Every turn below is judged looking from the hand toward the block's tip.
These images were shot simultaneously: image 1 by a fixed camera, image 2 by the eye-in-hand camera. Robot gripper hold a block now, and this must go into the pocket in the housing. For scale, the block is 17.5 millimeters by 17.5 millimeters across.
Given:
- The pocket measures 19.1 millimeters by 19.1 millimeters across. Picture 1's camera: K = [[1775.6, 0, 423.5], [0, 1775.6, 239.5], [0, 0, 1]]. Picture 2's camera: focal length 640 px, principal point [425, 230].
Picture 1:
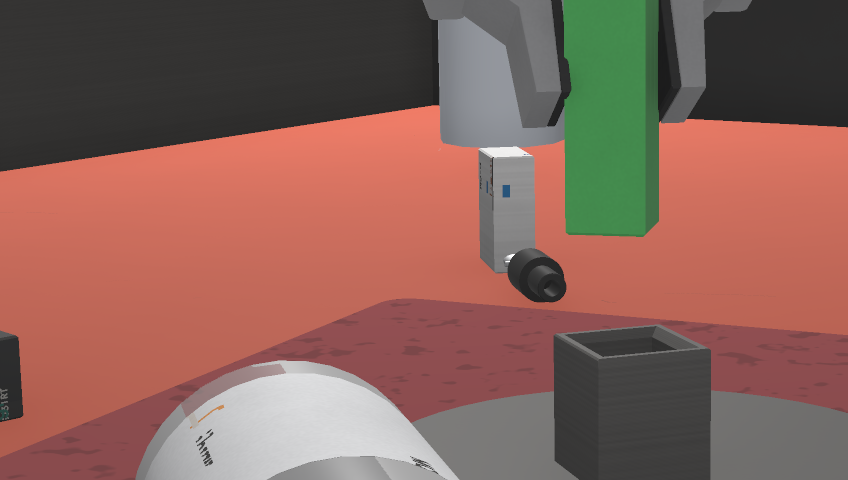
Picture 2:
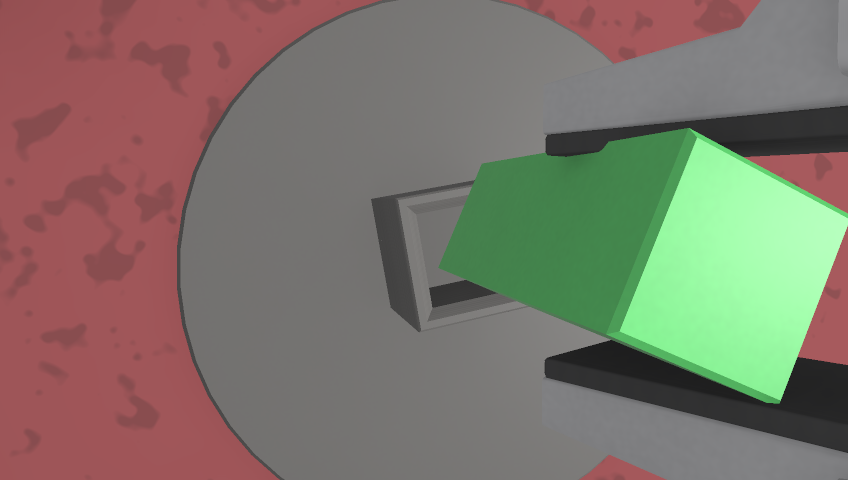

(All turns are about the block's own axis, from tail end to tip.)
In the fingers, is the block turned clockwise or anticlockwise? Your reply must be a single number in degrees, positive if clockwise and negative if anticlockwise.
24
